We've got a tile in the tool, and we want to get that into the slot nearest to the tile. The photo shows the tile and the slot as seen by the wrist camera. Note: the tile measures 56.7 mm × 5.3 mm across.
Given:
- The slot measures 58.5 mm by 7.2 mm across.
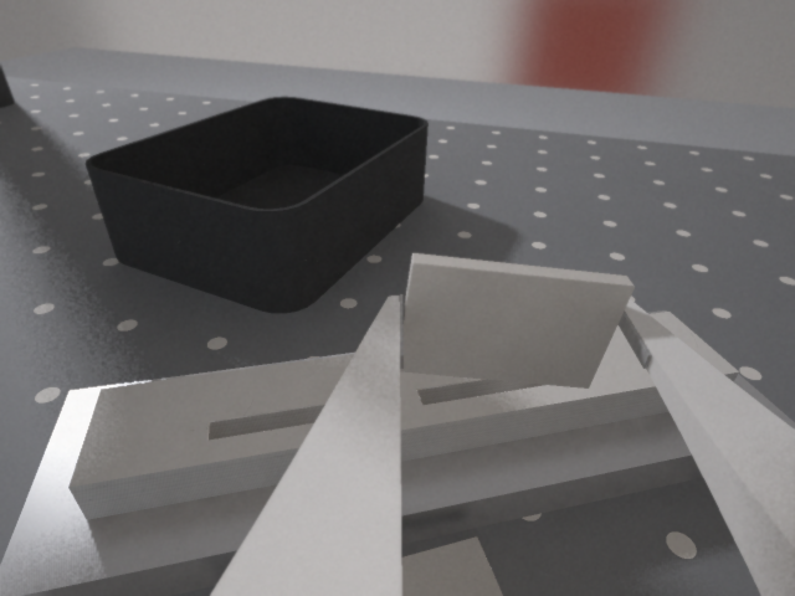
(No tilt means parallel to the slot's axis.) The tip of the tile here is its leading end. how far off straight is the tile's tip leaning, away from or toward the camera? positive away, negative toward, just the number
-2°
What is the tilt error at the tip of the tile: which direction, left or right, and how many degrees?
Left, 5°
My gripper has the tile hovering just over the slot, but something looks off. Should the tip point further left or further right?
Further right.
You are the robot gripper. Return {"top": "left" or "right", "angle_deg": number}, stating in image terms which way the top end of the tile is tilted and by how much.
{"top": "right", "angle_deg": 5}
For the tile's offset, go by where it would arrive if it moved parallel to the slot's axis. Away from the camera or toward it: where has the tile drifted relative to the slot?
Toward it
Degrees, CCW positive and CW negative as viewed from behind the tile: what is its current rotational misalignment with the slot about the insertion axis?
-14°
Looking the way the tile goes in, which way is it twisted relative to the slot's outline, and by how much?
Clockwise, 14°
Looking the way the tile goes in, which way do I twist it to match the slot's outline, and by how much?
Counterclockwise, 14°
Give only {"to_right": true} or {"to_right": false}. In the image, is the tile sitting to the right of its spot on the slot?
{"to_right": false}
